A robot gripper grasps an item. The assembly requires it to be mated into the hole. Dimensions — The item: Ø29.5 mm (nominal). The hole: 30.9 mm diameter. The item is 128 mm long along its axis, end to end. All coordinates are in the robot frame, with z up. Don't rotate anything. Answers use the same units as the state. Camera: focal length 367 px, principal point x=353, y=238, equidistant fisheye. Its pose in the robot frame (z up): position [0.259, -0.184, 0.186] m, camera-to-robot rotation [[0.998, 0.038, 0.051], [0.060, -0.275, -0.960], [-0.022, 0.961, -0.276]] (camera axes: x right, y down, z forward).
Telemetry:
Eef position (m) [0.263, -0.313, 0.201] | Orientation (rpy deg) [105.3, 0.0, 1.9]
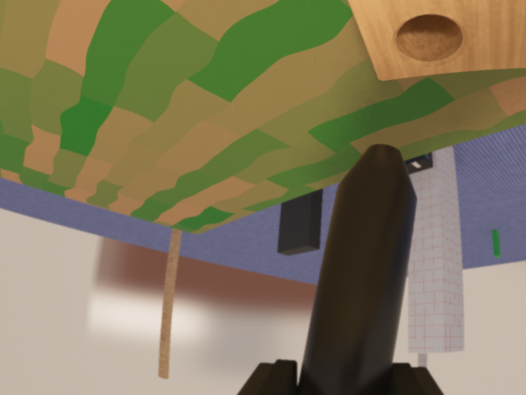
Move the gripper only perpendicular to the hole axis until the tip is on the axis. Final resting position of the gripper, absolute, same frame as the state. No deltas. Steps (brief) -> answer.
Now at [0.263, -0.313, 0.201]
Move by [0.021, 0.007, 0.000]
x: 0.263 + 0.021 = 0.284
y: -0.313 + 0.007 = -0.306
z: 0.201 + 0.000 = 0.201
Answer: [0.284, -0.306, 0.201]
